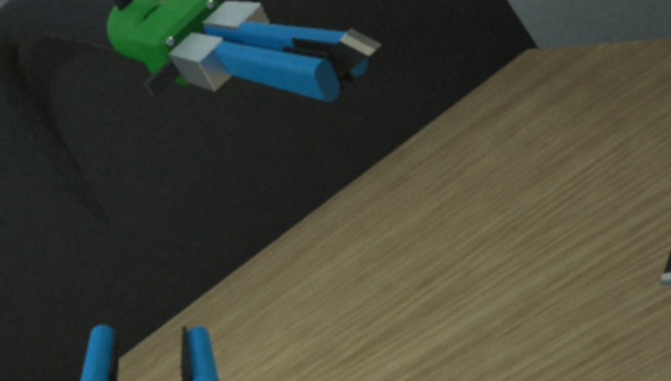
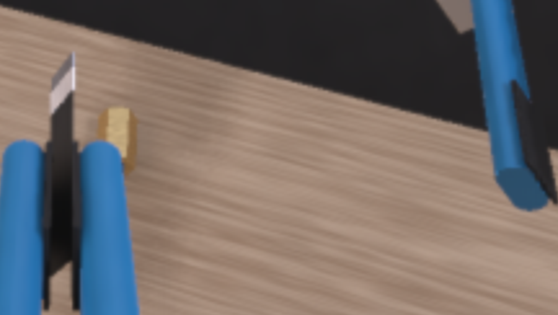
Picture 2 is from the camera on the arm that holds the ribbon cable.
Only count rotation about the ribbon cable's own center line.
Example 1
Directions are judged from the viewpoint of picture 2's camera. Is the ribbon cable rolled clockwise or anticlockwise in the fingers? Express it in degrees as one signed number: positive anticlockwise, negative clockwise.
-21.2
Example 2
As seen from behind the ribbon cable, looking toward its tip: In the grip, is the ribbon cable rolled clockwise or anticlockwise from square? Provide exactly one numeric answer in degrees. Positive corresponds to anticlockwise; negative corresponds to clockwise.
-21.2
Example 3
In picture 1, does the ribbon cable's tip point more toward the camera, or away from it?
toward
